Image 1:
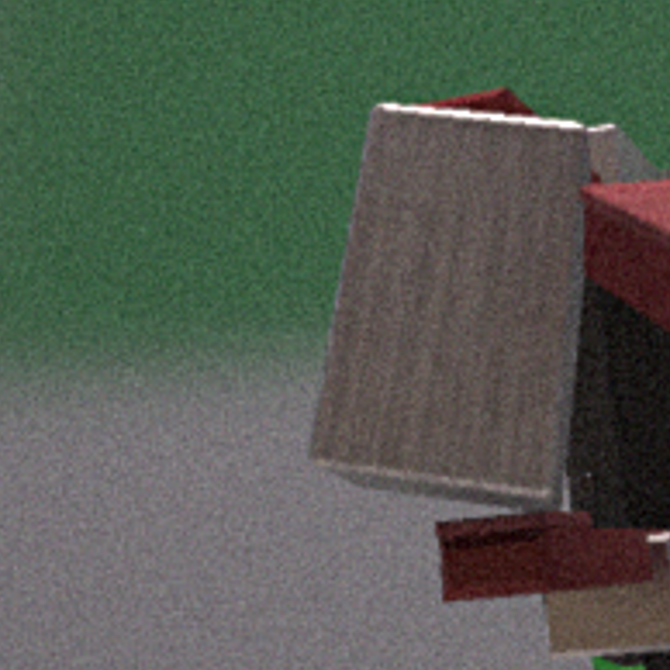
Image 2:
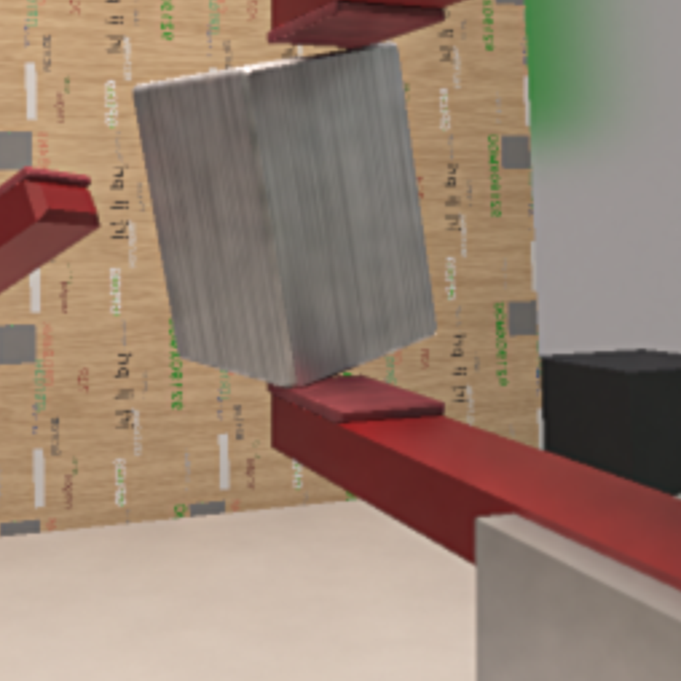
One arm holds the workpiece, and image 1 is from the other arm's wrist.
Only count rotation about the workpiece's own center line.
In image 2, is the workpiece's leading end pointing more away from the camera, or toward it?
away
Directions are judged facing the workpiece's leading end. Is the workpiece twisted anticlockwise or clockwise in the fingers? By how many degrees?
clockwise, 12 degrees
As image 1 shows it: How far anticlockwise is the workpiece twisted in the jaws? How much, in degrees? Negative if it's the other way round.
-12
